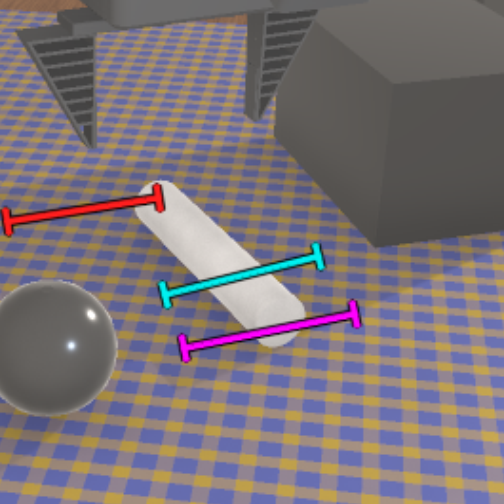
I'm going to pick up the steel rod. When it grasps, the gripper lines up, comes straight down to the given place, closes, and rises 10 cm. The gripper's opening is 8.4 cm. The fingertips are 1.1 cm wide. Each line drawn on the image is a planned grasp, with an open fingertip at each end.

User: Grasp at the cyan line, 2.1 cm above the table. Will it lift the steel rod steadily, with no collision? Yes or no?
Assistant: No
